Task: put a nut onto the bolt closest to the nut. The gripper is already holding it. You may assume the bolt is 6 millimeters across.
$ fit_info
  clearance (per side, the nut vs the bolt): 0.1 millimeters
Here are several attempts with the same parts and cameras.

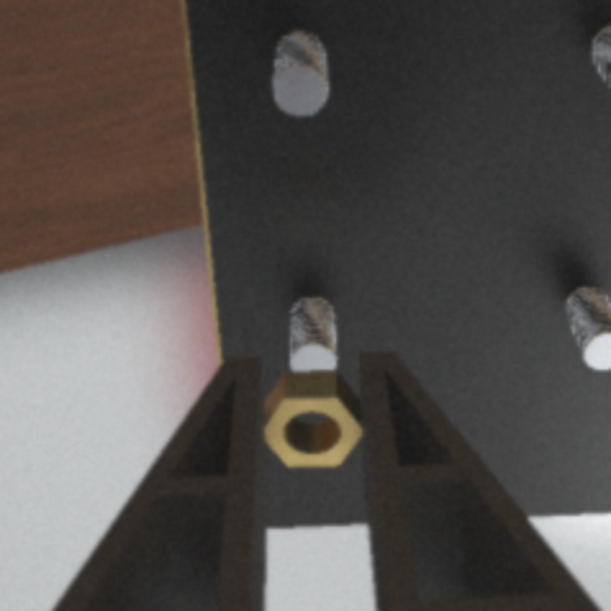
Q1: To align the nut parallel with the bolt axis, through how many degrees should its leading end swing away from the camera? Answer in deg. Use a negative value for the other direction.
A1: 4.0

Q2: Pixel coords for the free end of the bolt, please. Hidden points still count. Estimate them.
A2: (313, 363)

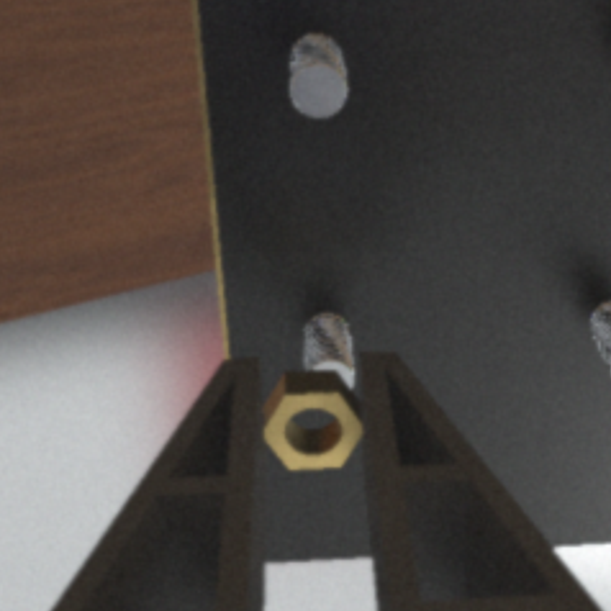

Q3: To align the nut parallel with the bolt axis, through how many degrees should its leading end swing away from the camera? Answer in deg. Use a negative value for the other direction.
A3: 0.0

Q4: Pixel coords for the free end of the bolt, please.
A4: (330, 380)

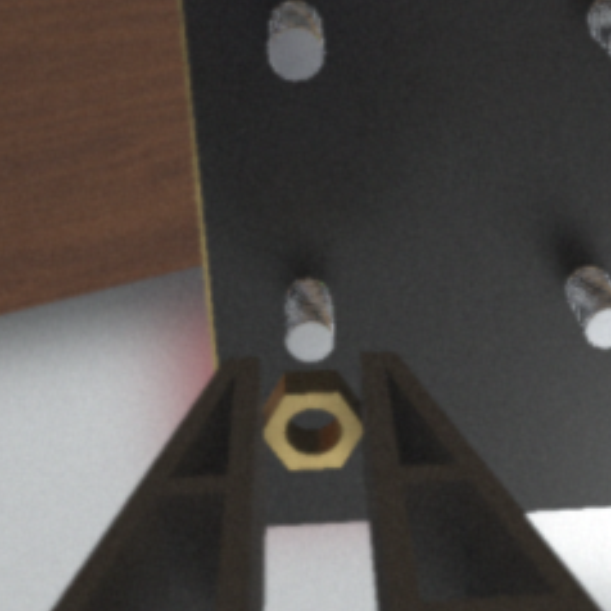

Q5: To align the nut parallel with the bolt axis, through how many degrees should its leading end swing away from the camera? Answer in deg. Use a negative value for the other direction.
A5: 0.0

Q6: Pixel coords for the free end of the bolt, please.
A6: (310, 341)

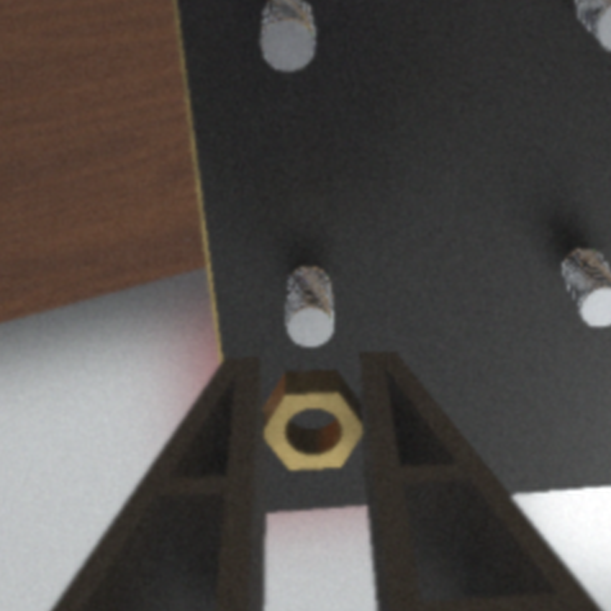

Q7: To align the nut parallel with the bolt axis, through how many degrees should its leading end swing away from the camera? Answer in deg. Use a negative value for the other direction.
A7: 0.0

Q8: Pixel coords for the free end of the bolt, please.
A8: (310, 327)
